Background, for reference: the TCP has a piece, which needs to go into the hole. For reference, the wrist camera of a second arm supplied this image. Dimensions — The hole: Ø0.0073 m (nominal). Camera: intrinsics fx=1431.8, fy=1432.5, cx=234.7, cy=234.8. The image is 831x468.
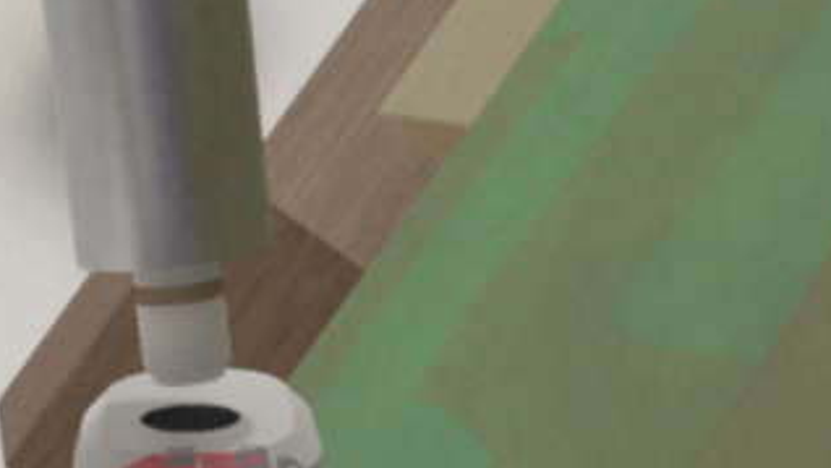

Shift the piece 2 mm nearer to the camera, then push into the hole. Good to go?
Not yet. Swing the piece's tail end 5° to the right and 3° nearer to the camera, pivoting on its leading end. Then make that move, and guide it straight in.
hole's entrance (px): [190, 417]
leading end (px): [189, 378]
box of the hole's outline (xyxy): [140, 403, 241, 433]
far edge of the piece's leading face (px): [189, 370]
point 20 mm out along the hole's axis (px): [184, 140]
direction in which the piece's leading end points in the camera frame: [0.11, 0.99, 0.12]
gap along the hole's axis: 2 mm
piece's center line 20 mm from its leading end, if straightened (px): [183, 104]
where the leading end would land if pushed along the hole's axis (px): [190, 409]
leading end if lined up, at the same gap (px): [190, 386]
